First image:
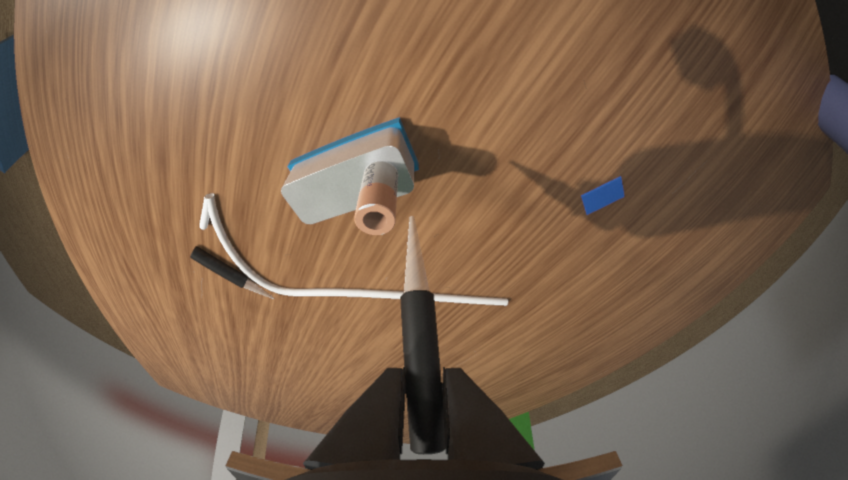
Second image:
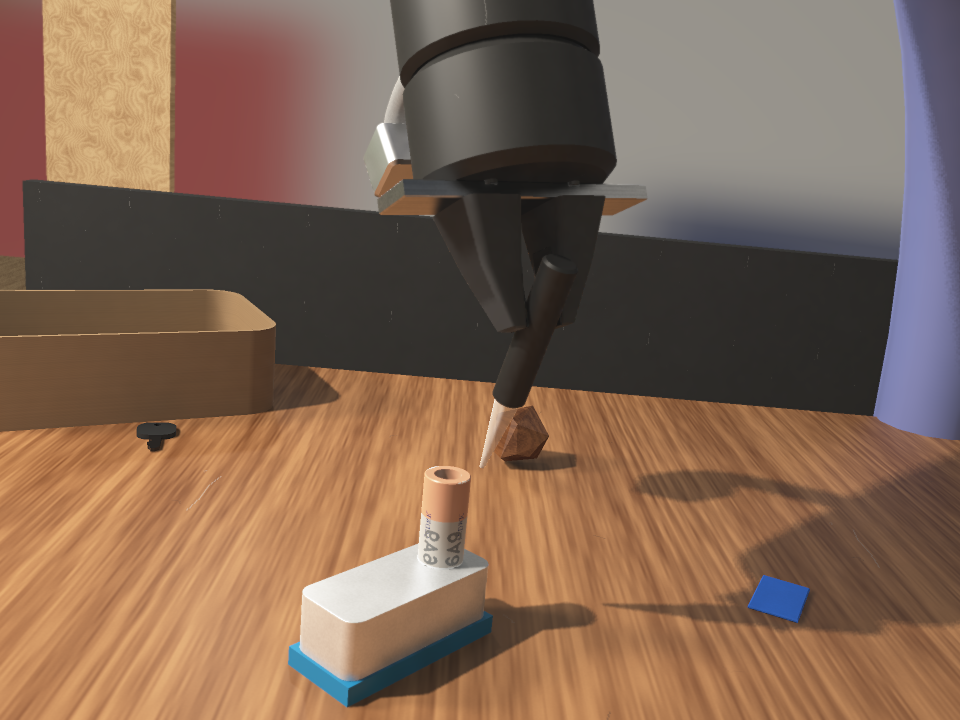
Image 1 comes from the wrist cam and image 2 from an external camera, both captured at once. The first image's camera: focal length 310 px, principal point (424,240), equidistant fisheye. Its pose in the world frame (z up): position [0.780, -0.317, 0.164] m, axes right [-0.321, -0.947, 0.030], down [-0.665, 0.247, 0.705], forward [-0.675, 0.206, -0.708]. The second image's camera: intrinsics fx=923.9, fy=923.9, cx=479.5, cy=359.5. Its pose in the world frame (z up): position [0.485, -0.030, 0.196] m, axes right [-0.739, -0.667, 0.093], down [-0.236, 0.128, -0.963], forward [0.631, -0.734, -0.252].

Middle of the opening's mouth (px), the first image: (374,220)
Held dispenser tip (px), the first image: (411,217)
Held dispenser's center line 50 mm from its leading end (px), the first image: (420,339)
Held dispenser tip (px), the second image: (482,466)
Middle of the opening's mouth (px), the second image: (447,474)
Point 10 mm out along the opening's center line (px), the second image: (450,449)
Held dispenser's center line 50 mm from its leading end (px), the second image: (522,361)
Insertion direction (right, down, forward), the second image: [-0.09, 0.96, 0.25]
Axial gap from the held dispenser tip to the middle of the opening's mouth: 0.5 mm
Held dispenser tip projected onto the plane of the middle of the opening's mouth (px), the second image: (481,468)
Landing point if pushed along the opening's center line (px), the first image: (411,216)
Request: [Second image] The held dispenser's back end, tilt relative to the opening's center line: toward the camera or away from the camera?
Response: Toward
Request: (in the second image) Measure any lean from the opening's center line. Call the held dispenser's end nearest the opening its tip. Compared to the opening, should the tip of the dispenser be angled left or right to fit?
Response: Right.
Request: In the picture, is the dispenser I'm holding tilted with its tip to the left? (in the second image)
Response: Yes
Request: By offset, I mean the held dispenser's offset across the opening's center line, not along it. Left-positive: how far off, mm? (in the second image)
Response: -12.7 mm
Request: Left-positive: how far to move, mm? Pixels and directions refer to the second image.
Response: 12.7 mm
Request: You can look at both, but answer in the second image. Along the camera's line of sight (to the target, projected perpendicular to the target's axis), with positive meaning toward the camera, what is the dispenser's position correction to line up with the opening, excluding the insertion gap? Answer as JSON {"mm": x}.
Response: {"mm": 9.7}
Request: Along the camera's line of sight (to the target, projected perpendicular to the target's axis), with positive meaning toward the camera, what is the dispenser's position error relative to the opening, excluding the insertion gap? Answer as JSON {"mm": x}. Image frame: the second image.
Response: {"mm": -9.7}
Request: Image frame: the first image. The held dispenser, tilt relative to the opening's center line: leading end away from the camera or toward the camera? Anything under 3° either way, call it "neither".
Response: Toward
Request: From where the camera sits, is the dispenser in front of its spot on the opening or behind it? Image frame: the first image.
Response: in front
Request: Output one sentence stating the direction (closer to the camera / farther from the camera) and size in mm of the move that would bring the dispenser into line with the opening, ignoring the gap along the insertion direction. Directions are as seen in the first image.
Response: Move it 3.8 mm farther from the camera.
